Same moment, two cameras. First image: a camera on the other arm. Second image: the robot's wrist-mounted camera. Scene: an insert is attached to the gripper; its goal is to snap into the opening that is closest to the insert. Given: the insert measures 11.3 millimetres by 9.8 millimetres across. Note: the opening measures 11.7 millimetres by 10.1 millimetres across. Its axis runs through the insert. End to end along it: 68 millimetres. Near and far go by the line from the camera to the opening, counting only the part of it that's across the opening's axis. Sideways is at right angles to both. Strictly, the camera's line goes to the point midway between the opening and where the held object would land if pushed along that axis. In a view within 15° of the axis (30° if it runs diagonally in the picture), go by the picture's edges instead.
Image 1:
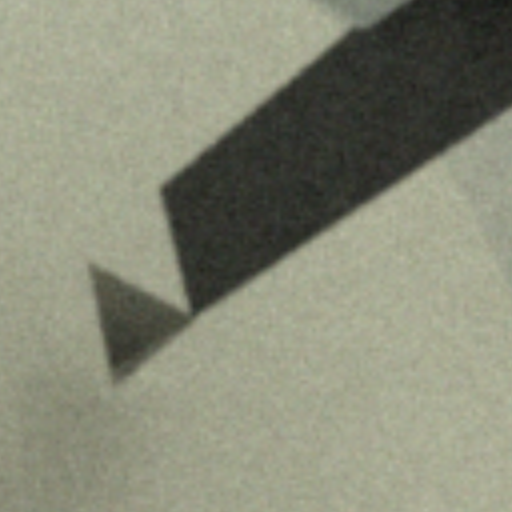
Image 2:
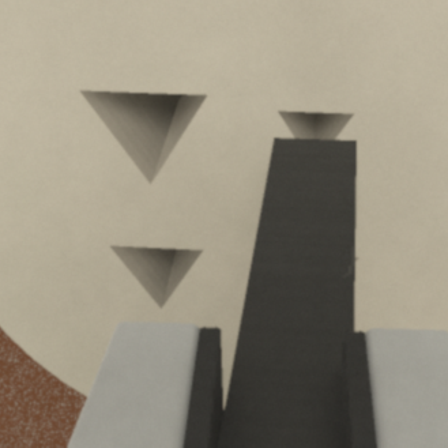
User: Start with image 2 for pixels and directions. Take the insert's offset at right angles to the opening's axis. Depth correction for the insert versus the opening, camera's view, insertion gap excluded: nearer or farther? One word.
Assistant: farther
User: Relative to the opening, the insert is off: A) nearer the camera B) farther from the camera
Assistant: A
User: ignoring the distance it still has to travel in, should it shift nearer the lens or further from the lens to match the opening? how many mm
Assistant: further from the lens, 3 mm
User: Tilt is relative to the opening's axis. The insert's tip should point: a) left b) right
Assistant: a
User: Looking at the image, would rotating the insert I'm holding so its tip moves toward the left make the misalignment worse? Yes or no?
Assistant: No
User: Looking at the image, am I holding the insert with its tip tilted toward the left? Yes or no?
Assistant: No
